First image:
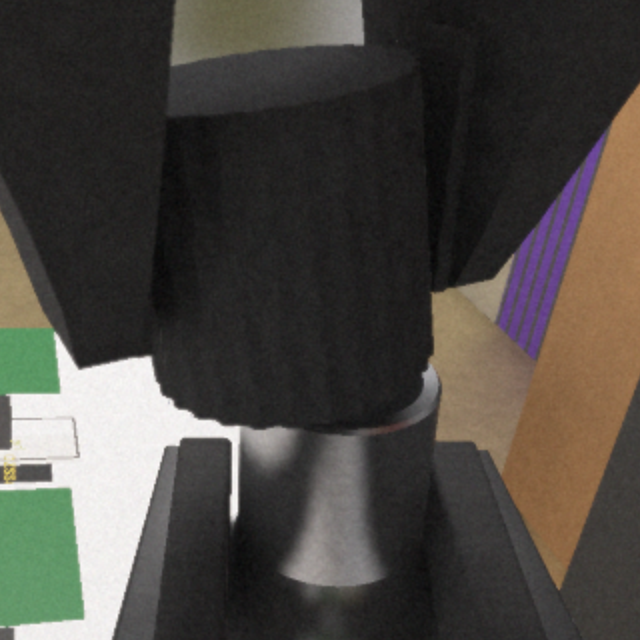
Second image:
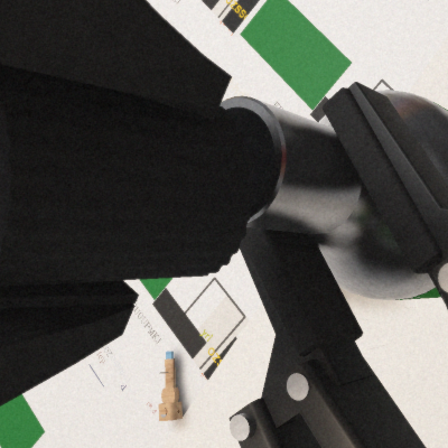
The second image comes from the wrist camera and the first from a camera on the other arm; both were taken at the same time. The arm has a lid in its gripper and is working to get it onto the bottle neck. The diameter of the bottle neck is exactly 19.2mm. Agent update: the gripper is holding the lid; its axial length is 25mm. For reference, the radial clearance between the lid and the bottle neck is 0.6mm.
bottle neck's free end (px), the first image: [340, 373]
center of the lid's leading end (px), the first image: [292, 351]
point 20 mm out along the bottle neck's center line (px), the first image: [355, 171]
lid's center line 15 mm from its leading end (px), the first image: [273, 193]
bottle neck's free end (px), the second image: [233, 160]
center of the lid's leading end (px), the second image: [197, 188]
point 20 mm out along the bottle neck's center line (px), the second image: [85, 125]
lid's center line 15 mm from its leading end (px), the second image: [71, 177]
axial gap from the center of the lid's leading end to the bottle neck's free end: 3.7 mm
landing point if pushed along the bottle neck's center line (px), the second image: [219, 192]
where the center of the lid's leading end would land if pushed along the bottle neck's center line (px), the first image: [291, 386]
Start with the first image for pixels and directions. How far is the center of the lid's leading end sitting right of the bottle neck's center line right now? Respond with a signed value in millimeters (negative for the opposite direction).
-4.5
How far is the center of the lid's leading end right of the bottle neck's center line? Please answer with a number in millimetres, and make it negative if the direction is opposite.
-4.5
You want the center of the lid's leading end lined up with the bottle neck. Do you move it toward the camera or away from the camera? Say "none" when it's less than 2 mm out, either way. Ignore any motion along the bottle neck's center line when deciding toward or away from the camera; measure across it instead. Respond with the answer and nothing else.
away
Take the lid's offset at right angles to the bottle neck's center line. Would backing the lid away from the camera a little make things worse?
No
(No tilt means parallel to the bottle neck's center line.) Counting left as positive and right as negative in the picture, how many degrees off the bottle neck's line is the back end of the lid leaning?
8.6°
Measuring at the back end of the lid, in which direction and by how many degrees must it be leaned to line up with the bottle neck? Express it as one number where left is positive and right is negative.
-8.6°
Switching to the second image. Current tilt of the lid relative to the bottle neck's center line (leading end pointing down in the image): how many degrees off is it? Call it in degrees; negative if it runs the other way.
-4.7
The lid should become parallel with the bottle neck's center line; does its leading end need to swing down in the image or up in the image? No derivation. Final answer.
down
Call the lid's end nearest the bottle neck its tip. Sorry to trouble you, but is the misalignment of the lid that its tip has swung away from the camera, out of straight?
No
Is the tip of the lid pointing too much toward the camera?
Yes
